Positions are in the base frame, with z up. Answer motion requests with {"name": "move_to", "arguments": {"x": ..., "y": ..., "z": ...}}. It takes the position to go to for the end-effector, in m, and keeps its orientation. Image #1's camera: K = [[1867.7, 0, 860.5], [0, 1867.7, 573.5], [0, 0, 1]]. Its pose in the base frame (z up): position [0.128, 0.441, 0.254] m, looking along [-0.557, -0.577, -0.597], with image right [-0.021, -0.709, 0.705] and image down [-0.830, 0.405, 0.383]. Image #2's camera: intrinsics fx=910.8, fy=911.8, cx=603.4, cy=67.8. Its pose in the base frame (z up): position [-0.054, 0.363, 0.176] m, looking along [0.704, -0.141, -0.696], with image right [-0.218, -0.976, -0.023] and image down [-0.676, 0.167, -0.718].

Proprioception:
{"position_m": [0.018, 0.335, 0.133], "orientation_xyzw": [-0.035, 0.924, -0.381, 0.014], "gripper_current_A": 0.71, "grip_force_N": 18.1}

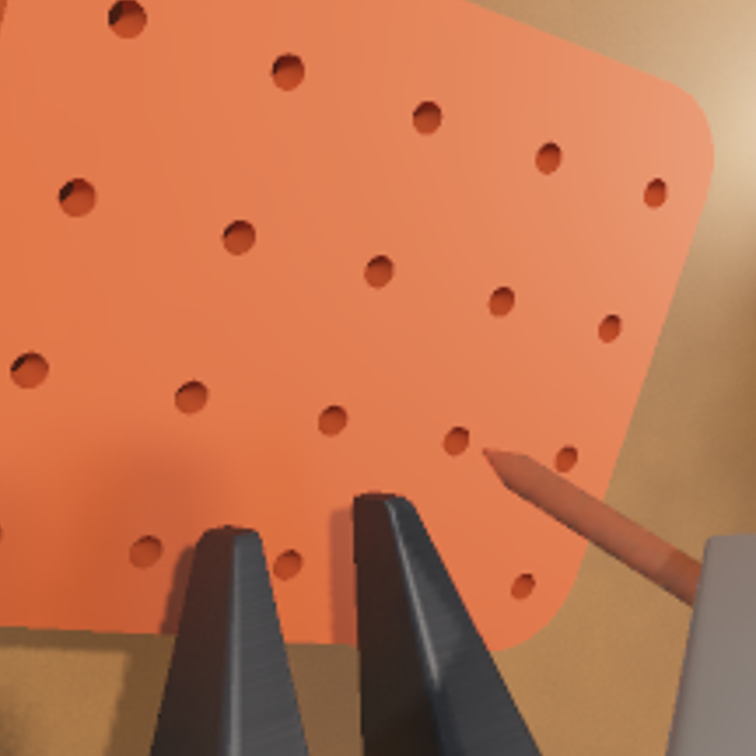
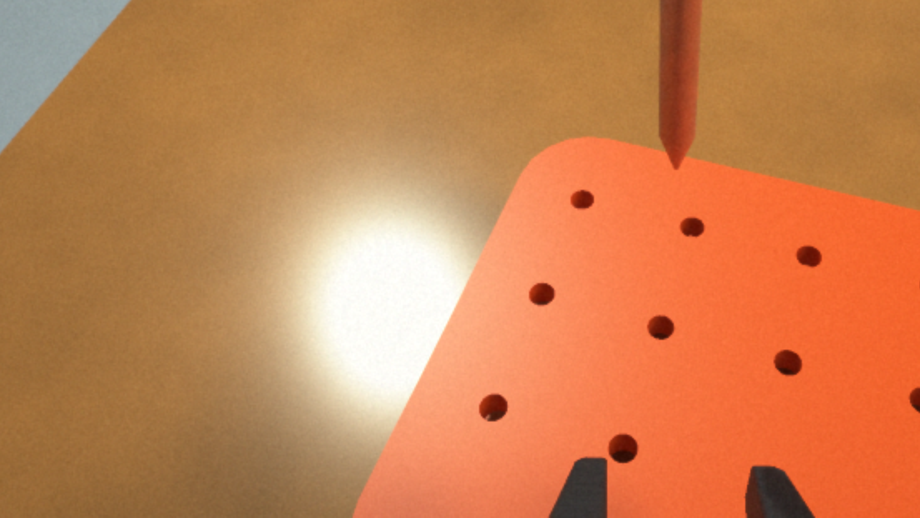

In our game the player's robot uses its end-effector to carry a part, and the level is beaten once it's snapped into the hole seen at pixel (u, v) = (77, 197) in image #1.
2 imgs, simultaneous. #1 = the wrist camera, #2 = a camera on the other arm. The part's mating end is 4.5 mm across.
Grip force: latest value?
18.1 N
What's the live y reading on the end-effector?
0.335 m
